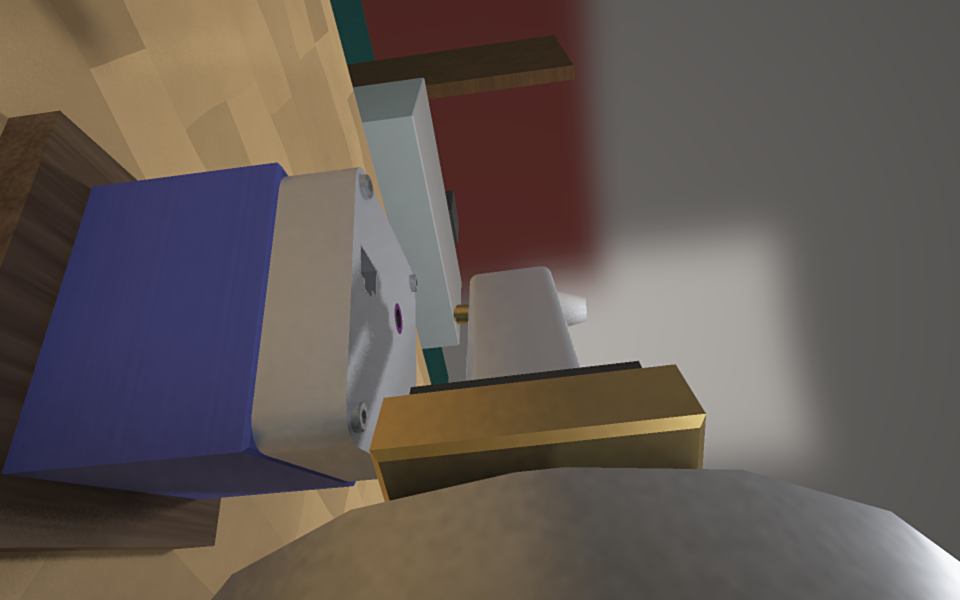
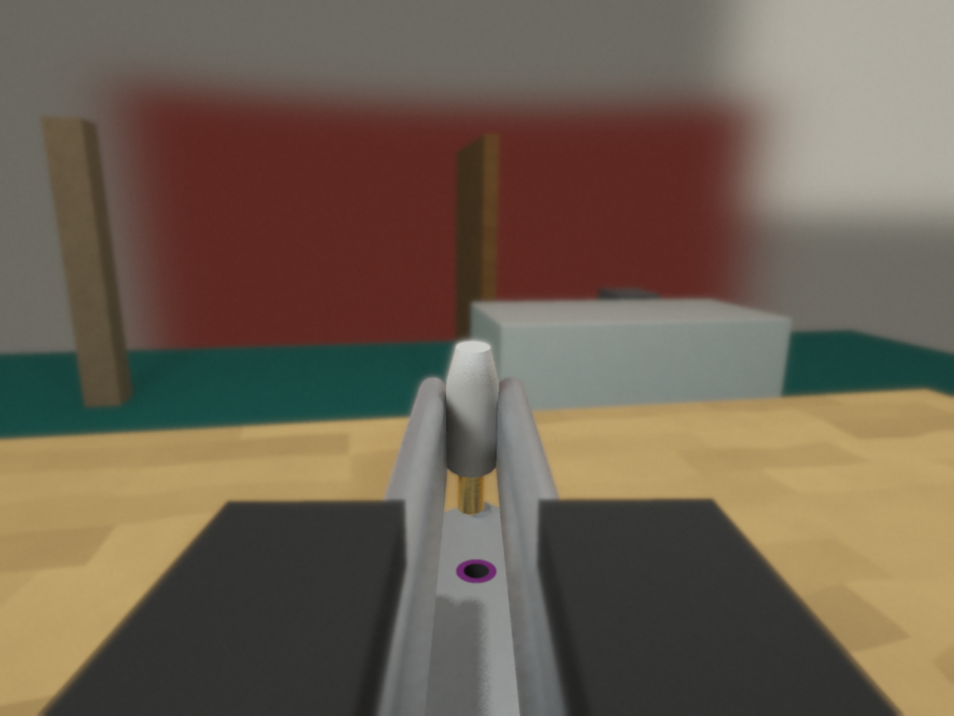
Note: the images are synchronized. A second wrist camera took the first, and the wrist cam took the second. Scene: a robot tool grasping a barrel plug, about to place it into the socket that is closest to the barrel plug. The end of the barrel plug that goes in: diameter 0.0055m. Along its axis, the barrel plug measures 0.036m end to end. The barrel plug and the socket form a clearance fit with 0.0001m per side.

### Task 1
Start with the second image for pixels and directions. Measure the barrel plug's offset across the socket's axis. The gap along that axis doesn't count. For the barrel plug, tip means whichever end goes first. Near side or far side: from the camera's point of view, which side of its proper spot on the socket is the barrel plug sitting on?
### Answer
Near side
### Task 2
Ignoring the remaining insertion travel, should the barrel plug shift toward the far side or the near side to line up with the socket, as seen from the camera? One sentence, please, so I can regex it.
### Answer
It should shift toward the far side.
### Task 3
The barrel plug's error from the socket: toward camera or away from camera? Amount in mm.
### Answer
Toward camera, 4 mm.
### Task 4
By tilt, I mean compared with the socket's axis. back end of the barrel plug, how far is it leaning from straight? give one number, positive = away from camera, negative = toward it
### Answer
-7.7°
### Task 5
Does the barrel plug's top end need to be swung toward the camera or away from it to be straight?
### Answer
The top end needs to be swung away from the camera.
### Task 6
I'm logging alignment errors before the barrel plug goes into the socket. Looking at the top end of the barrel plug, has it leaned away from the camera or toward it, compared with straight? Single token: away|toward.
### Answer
toward
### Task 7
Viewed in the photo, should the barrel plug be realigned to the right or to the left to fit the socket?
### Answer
Right
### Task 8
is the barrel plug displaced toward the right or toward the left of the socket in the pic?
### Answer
toward the left
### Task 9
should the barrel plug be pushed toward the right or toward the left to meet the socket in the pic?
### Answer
toward the right
